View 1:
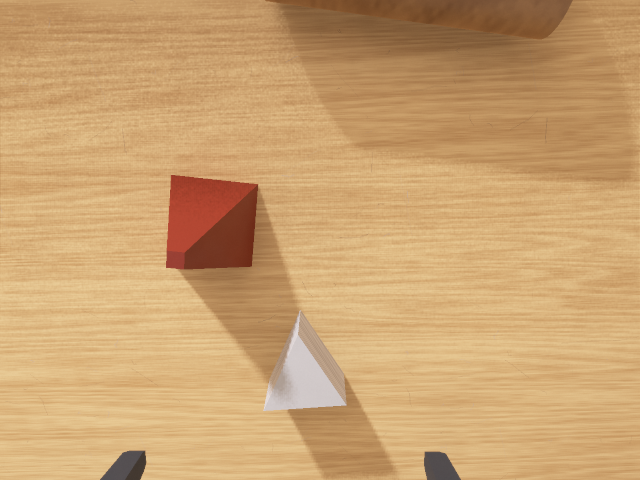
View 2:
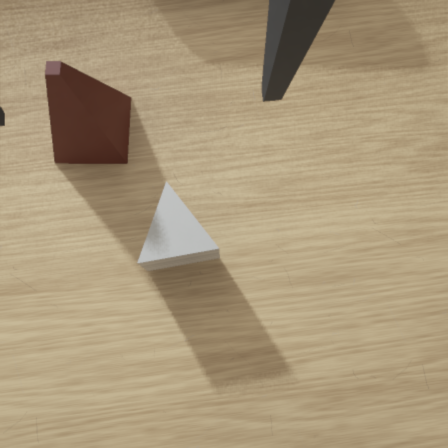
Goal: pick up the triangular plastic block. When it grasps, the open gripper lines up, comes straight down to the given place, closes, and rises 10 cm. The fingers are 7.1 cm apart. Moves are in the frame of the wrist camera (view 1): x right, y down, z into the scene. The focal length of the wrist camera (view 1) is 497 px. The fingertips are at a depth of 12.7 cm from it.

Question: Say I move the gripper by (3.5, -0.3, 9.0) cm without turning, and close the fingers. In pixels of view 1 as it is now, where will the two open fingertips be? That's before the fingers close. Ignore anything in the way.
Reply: (297, 360) and (460, 360)

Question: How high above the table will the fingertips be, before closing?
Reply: 0.6 cm

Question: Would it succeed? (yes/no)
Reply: no
